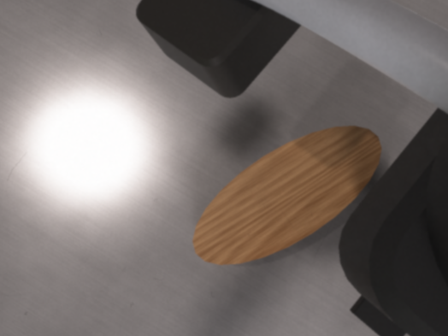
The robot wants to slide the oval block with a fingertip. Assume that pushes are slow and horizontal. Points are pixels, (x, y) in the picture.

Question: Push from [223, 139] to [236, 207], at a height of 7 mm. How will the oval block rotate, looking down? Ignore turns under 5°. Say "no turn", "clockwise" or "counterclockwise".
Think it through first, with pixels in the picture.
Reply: In the picture, it goes mostly down.
The center of mass is at [286, 194].
The push's line passes left of the center of mass.
Pushing down, left of the center of mass, turns it counterclockwise.
Answer: counterclockwise
